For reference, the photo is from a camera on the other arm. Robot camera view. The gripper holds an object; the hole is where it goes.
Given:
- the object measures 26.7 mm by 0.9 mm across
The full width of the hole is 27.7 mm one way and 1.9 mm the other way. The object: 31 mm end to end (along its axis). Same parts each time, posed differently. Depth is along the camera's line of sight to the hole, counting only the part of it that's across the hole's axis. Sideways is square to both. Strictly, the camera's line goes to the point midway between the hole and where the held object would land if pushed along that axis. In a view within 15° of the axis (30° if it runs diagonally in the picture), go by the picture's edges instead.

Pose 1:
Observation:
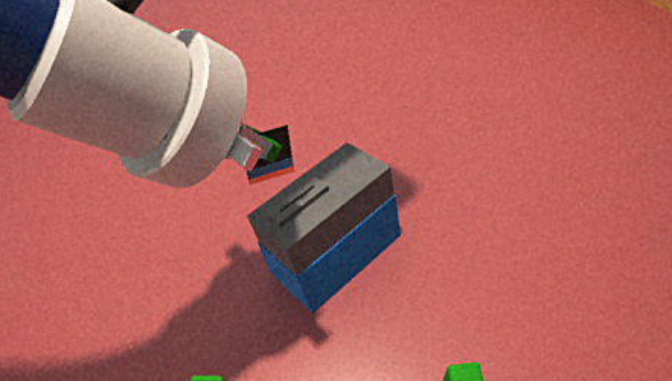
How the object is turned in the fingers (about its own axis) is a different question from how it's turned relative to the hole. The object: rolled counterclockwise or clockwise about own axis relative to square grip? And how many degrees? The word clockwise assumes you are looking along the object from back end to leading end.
20° clockwise

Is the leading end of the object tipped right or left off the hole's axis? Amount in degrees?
7° left

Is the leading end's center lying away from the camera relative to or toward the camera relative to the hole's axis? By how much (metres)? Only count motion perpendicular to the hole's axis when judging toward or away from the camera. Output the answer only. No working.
0.0040 m toward

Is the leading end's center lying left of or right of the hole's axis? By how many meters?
0.0097 m left

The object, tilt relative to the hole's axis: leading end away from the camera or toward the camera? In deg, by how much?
1° toward
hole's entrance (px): (296, 198)
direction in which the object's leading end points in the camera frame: [0.00, 0.75, 0.66]

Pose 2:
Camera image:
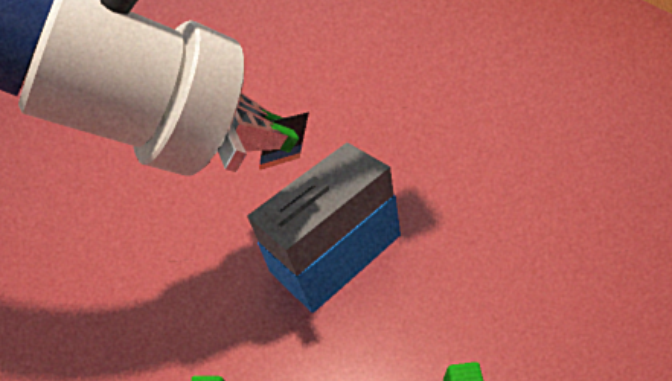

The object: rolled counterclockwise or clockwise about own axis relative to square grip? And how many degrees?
13° counterclockwise

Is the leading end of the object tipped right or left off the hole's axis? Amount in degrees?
21° left

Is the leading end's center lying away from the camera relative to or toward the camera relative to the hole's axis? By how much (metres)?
0.0016 m toward

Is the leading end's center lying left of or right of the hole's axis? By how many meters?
0.0030 m left
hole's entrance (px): (296, 198)
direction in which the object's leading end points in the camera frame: [-0.27, 0.74, 0.62]

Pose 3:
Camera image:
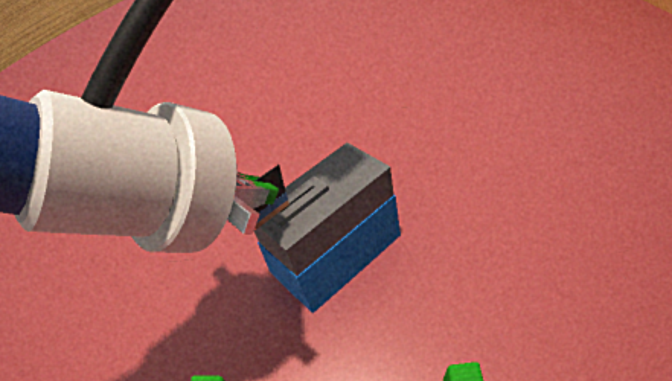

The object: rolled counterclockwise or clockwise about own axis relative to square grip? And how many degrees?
0°

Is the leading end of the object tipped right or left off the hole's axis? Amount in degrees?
4° left

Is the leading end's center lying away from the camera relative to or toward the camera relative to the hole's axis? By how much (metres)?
0.0094 m toward

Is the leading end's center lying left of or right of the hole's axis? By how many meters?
0.0176 m left

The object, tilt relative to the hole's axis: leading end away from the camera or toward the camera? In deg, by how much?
0°
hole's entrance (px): (296, 198)
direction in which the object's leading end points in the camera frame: [0.04, 0.73, 0.68]

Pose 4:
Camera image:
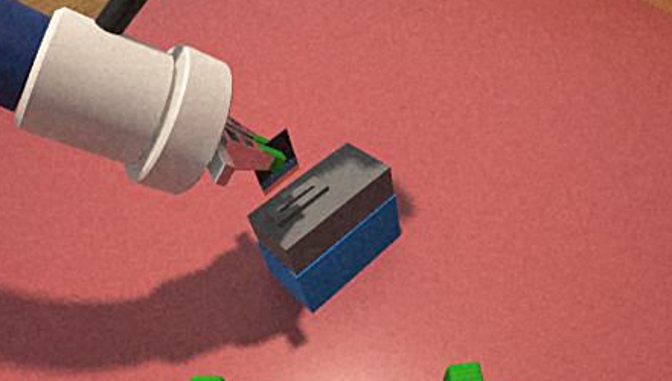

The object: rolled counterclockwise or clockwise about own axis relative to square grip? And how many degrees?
15° counterclockwise

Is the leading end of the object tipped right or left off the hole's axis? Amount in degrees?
1° right

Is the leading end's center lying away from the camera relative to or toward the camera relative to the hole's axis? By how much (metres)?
0.0022 m toward

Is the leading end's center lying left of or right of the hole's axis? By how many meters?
0.0049 m left

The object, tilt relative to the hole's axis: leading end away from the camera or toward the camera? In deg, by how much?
4° away
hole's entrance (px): (296, 198)
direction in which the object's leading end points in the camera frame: [0.10, 0.66, 0.75]

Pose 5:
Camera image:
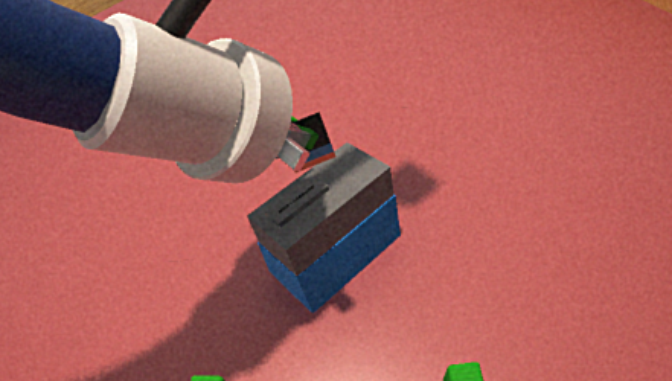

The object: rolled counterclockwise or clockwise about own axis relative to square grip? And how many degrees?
27° clockwise

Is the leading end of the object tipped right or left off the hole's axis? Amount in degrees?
6° right

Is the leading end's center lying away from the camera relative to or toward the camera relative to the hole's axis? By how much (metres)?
0.0106 m away

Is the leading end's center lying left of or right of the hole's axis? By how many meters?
0.0168 m right

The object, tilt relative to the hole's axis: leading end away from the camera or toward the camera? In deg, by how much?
11° toward
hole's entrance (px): (296, 198)
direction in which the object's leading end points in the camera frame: [0.26, 0.79, 0.56]

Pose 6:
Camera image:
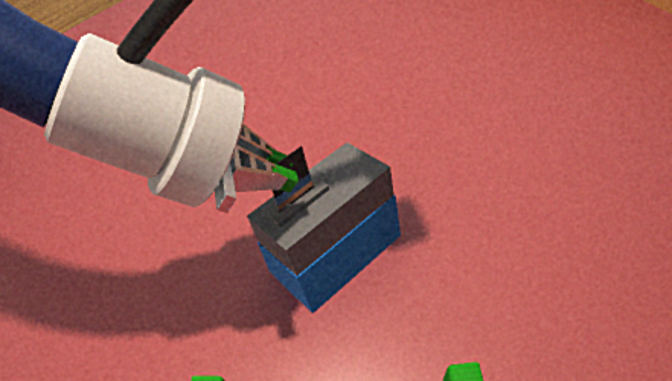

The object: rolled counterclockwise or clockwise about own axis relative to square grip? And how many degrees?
26° counterclockwise

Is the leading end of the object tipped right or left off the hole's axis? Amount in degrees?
0°

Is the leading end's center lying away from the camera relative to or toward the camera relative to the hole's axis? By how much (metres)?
0.0000 m

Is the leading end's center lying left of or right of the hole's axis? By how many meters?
0.0000 m

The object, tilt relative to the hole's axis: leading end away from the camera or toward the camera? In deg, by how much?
0°
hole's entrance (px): (296, 198)
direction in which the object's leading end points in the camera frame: [0.10, 0.71, 0.70]
